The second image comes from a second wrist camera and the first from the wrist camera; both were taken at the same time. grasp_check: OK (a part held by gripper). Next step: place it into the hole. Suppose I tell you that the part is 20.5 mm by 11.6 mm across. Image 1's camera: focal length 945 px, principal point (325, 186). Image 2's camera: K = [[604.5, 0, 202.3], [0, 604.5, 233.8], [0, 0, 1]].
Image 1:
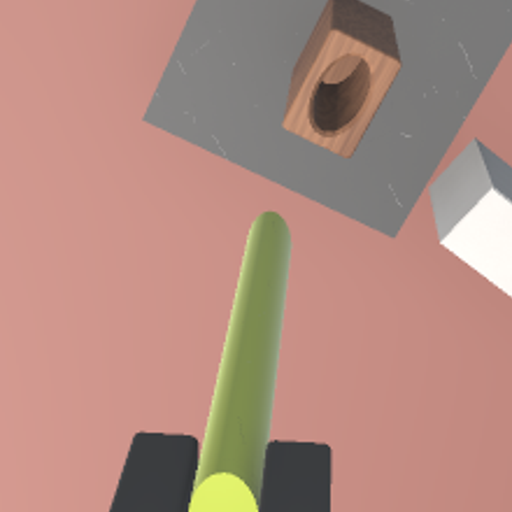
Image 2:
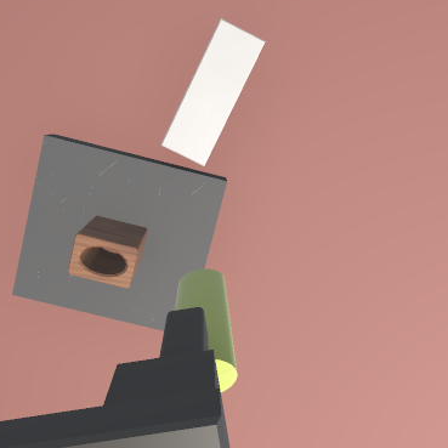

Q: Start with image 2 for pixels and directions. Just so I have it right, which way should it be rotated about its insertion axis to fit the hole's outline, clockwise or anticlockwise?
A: Clockwise
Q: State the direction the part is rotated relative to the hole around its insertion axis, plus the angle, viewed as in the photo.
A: counterclockwise, 23°
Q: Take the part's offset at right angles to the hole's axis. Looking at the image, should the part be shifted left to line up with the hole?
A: Yes
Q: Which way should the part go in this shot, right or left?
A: It should go left.
